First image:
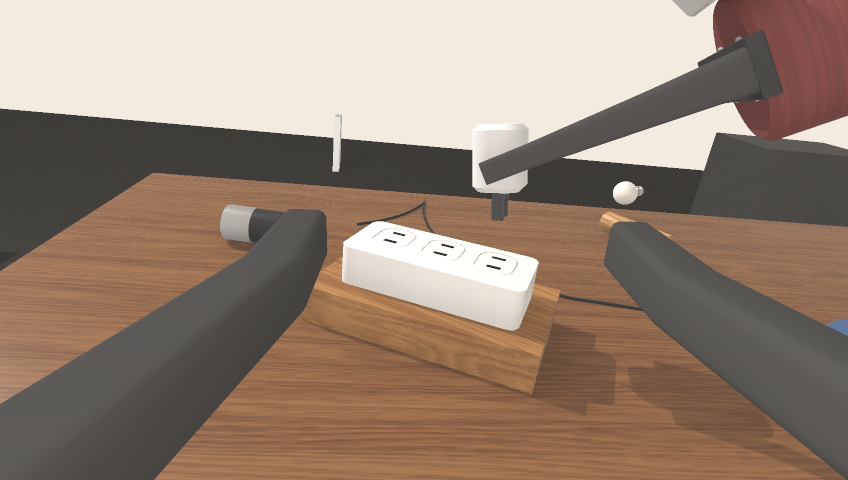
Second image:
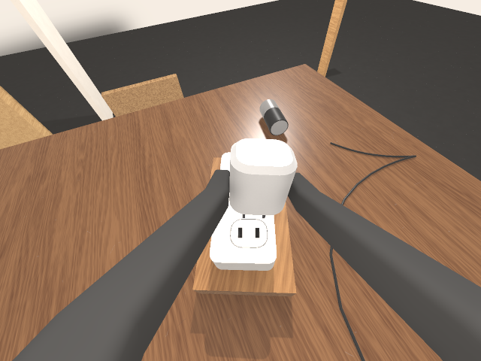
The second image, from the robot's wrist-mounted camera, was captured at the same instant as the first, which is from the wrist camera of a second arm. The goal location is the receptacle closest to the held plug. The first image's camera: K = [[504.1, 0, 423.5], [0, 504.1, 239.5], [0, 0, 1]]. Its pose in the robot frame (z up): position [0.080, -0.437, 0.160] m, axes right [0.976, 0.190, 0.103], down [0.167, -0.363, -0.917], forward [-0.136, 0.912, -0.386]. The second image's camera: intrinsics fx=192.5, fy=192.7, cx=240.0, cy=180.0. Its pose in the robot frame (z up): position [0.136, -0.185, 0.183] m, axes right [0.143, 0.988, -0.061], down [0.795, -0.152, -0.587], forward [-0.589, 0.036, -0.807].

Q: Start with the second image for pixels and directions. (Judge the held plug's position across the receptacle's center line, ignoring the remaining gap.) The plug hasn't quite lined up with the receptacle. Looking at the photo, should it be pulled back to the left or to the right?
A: It should be pulled back to the left.
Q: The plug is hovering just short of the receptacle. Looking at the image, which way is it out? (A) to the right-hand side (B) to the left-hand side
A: A
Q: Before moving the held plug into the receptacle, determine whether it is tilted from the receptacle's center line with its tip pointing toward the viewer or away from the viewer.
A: Toward
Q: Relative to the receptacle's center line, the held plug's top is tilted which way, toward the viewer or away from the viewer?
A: Away
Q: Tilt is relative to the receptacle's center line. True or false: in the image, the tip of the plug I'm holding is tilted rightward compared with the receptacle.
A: False
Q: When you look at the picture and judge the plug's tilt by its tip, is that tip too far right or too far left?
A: The tip is too far left.
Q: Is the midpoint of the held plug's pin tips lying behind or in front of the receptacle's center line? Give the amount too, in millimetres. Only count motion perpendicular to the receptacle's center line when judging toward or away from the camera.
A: Behind, 2.7 mm
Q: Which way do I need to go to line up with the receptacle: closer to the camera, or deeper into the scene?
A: Closer to the camera.
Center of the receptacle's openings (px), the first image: (496, 262)
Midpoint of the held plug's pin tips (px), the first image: (499, 218)
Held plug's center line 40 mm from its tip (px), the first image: (500, 142)
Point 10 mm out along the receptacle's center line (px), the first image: (499, 246)
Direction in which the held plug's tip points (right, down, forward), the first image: [0.02, 0.97, 0.23]
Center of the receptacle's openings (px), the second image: (248, 232)
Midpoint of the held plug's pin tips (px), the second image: (253, 214)
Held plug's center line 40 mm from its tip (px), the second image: (261, 167)
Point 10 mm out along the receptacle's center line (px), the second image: (248, 227)
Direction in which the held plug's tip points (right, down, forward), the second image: [-0.05, 0.72, 0.69]
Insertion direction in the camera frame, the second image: [0.06, 0.59, 0.81]
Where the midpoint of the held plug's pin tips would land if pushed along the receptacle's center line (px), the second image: (253, 229)
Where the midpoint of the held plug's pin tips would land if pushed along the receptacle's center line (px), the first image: (492, 259)
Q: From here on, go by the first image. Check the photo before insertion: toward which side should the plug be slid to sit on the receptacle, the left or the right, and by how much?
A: The right, 2.2 mm
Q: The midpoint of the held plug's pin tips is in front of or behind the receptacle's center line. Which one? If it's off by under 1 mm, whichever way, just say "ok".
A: Behind
